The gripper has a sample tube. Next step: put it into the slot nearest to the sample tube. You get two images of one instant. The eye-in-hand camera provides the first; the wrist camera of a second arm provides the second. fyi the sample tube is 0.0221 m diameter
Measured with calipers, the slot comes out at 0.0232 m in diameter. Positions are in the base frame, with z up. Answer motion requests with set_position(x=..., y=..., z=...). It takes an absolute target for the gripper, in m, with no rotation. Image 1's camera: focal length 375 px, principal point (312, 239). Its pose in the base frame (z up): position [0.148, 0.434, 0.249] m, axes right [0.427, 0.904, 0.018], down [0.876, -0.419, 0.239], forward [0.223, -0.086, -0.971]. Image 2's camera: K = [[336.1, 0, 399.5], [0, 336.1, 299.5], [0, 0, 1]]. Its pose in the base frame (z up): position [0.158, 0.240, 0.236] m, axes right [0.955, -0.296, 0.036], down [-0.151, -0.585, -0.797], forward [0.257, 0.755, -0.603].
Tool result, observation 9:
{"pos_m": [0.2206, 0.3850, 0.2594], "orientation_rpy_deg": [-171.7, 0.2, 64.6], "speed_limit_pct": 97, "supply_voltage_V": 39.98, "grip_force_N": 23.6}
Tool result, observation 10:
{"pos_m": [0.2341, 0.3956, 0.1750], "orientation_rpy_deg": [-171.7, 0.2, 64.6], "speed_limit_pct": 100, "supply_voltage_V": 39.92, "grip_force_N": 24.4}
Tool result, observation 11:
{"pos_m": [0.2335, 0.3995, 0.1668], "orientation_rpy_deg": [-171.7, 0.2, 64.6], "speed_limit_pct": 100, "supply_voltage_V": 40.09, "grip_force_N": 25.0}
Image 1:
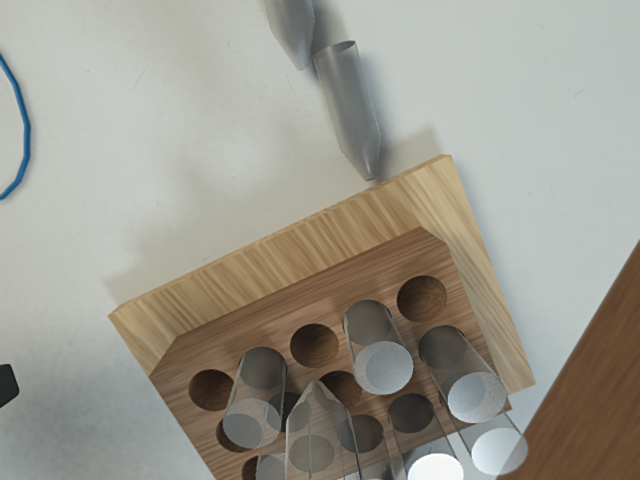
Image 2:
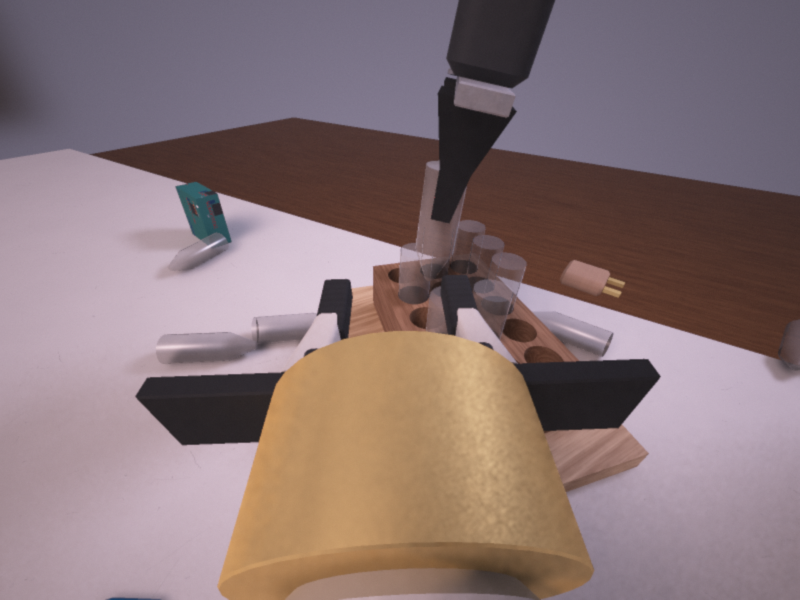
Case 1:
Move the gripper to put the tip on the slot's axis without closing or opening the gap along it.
set_position(x=0.2344, y=0.3993, z=0.1668)
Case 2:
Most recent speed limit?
100%
